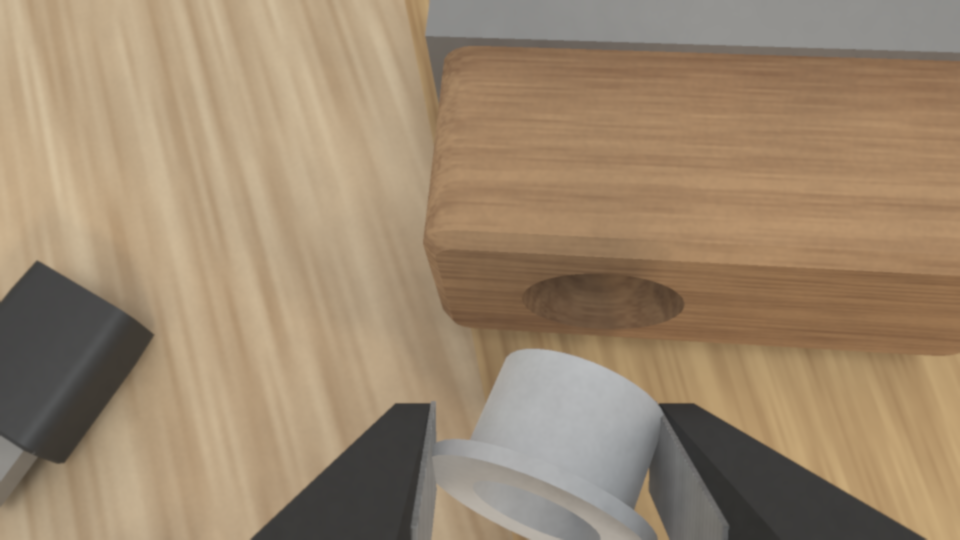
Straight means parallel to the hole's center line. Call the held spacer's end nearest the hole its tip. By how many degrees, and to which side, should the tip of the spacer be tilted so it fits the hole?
18° to the left

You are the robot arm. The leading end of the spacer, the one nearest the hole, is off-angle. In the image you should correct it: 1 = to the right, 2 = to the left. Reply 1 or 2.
2

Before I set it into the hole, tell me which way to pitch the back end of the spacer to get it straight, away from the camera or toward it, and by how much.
Away from the camera by 8°

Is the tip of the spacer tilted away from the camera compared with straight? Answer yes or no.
yes

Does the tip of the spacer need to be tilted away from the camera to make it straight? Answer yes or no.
no

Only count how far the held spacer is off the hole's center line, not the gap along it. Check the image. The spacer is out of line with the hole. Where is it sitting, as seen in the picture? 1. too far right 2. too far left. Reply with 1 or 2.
2

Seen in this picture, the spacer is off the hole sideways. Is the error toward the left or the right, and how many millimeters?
Toward the left, 2.1 mm

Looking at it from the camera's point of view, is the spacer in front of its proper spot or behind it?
front

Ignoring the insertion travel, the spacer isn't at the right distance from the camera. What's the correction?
Move it farther from the camera.
